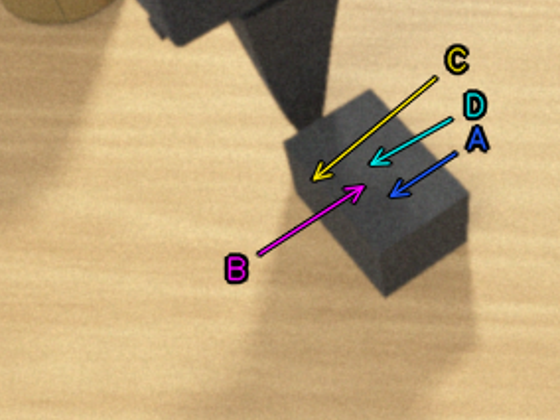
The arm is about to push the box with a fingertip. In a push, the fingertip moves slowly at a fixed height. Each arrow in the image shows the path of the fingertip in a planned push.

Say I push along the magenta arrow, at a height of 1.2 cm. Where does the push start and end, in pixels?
From (259, 254) to (362, 187)

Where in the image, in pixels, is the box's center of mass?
(377, 192)

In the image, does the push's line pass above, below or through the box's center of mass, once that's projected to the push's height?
Above it

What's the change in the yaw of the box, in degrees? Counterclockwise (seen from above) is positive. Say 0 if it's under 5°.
-33
